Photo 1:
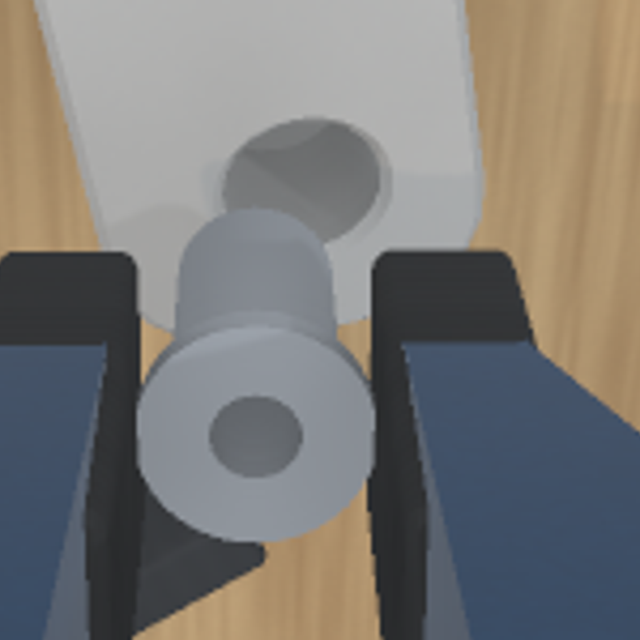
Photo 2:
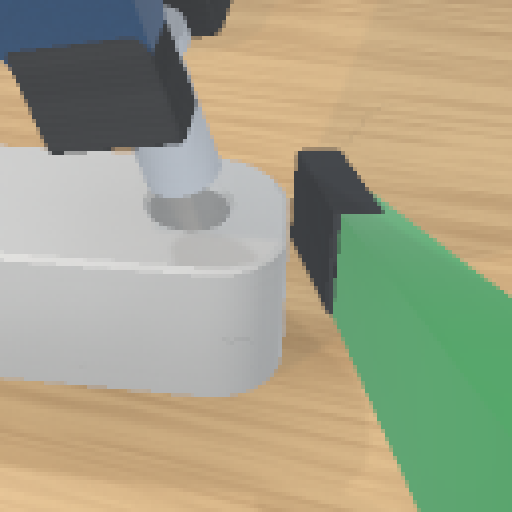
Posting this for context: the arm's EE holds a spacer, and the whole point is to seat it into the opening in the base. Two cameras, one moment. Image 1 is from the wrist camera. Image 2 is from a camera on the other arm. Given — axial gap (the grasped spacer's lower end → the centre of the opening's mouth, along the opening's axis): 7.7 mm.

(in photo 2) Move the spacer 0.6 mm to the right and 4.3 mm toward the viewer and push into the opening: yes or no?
No. That move goes the wrong way. Tilt the spacer's rear end 17 deg to the right and 5 deg away from the viewer, pivoting on its tip. Shift the spacer 0.6 mm to the right and 4.3 mm away from the viewer. Then slide it straight in.
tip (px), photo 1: [255, 279]
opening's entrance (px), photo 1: [303, 193]
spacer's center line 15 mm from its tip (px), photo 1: [255, 390]
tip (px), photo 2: [183, 172]
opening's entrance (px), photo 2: [188, 203]
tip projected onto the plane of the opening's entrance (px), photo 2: [183, 223]
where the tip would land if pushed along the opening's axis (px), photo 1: [236, 203]
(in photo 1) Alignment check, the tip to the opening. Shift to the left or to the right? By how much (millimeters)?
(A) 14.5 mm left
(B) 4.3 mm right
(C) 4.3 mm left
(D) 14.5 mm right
B
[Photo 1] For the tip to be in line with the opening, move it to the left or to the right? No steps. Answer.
right
